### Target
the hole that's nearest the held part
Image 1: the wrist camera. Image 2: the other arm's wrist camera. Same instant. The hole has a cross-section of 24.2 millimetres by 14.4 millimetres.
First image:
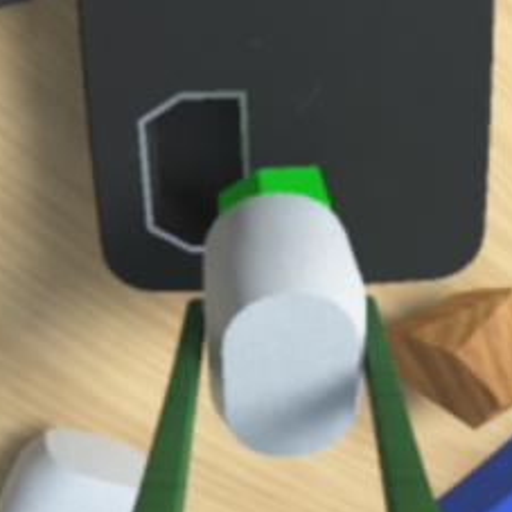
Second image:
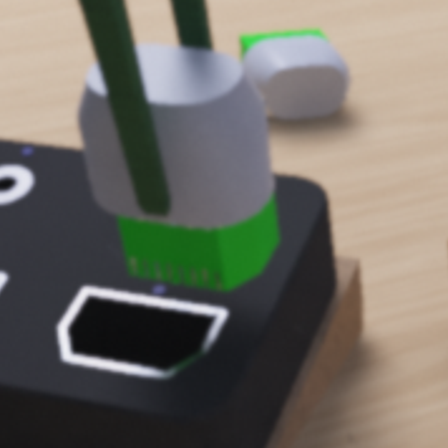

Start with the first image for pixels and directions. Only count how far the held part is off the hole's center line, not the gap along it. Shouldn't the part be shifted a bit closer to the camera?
Yes
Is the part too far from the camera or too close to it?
Too far from the camera, by 7 mm.
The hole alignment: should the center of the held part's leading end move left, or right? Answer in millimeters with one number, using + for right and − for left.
-11
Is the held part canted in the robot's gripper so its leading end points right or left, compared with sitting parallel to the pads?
Left
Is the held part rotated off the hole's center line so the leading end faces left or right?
Left
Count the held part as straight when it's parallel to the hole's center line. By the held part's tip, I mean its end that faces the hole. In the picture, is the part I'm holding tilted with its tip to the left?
Yes
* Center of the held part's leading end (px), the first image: (268, 244)
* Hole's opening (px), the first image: (195, 174)
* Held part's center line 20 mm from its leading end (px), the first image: (280, 317)
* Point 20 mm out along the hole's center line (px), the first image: (186, 234)
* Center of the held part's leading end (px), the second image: (195, 257)
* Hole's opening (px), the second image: (135, 333)
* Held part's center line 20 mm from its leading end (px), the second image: (177, 152)
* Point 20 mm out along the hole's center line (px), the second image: (110, 238)
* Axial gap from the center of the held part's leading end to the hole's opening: 9 mm
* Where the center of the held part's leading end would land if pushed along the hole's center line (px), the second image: (203, 296)
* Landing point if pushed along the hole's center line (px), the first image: (267, 218)
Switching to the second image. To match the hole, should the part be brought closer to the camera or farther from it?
Closer
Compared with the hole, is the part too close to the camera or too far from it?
Too far
